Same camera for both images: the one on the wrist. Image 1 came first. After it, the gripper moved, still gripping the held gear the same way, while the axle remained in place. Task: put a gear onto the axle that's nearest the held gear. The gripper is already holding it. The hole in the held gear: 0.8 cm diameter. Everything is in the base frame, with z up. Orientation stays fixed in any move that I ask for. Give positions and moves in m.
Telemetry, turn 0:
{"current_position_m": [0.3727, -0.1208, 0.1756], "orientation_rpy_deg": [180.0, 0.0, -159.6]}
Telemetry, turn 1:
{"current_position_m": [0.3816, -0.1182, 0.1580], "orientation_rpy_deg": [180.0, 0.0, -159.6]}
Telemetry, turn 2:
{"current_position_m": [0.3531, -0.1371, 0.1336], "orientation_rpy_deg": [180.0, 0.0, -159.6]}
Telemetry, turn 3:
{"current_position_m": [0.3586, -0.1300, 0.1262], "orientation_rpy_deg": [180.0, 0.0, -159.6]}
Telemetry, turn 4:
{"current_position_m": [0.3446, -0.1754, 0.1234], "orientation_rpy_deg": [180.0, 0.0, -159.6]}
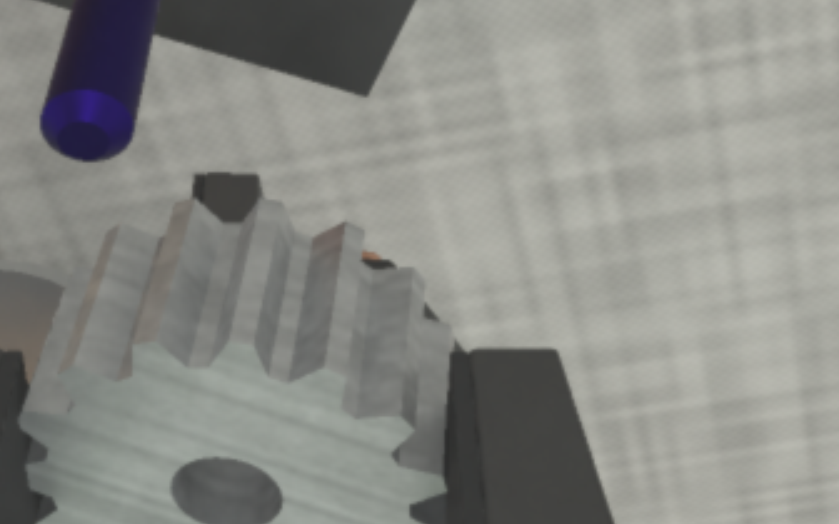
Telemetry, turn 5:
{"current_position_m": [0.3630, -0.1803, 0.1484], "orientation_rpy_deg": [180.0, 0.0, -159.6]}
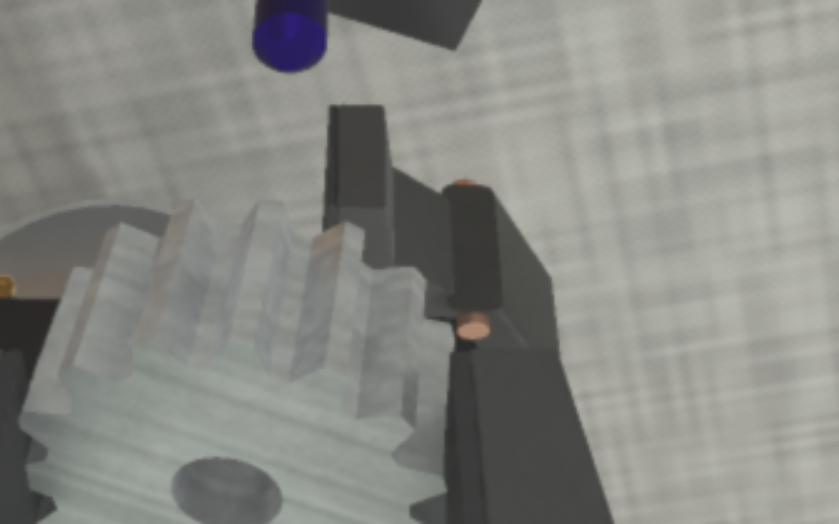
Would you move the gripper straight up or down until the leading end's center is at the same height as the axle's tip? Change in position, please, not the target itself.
[0.0000, 0.0000, -0.0357]
